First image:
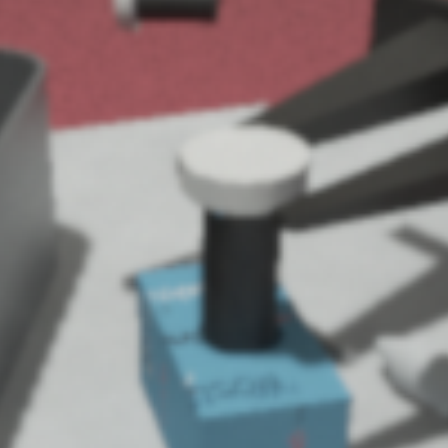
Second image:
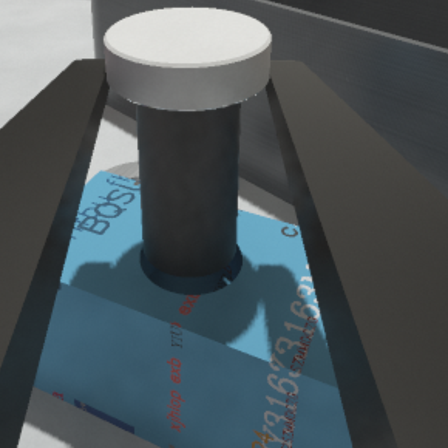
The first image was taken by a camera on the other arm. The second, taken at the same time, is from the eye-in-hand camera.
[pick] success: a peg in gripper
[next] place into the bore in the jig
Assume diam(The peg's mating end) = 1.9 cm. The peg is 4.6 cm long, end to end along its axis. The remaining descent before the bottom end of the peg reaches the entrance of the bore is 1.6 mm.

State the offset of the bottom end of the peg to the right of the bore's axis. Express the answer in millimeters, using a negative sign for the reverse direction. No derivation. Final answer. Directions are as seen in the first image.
-1.2
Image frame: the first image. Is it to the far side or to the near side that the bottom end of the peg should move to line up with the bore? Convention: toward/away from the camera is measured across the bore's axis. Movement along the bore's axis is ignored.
Far side
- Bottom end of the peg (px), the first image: (236, 331)
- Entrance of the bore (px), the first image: (241, 334)
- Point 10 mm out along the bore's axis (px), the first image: (243, 297)
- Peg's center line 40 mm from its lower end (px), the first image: (244, 176)
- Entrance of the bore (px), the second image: (191, 256)
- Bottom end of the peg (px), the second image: (189, 243)
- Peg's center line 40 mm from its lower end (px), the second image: (187, 62)
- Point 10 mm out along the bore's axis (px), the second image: (191, 215)
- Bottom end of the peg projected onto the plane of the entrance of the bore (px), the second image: (189, 250)
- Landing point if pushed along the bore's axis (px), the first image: (236, 337)
